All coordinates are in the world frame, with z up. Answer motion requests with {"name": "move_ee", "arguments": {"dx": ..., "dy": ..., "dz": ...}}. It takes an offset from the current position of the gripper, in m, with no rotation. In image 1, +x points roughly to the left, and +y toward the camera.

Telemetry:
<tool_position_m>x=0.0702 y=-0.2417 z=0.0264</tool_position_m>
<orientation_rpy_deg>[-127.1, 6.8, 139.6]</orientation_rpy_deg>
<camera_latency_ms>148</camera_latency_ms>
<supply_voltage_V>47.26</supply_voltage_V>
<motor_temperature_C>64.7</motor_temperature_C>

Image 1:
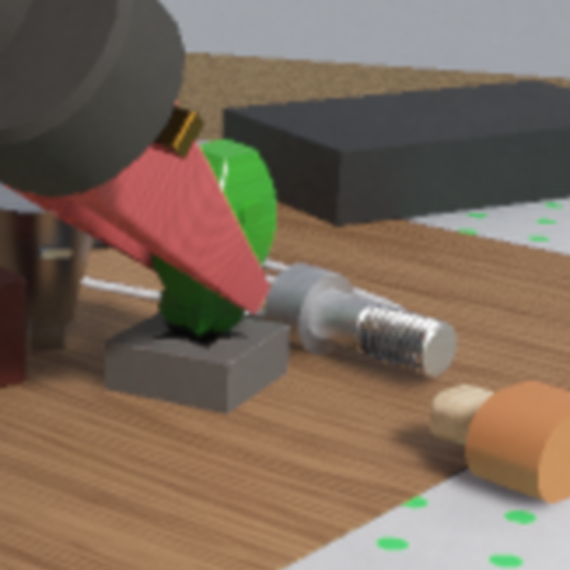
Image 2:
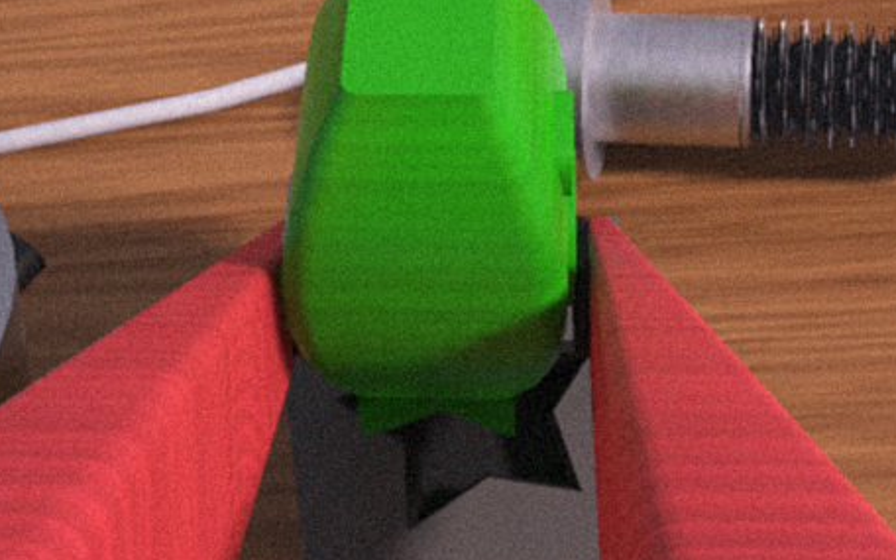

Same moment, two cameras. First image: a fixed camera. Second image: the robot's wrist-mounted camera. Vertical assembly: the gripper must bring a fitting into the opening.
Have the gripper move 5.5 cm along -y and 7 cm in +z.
{"name": "move_ee", "arguments": {"dx": 0.0000, "dy": -0.0550, "dz": 0.0700}}
